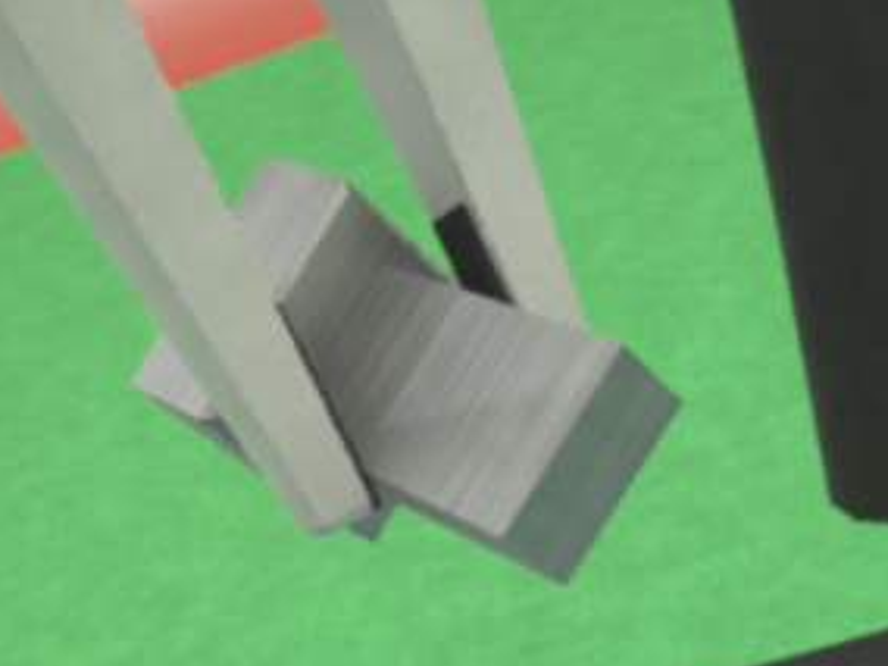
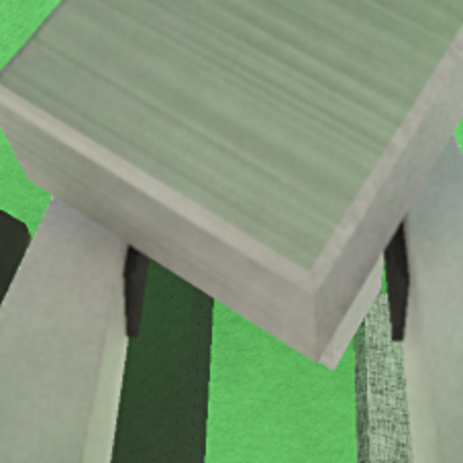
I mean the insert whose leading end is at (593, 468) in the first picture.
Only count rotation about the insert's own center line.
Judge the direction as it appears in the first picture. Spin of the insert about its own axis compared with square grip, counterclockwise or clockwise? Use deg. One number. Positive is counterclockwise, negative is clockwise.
32
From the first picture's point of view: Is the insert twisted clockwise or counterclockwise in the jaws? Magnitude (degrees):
counterclockwise, 32°
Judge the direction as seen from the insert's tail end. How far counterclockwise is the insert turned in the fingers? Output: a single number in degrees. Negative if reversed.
-32
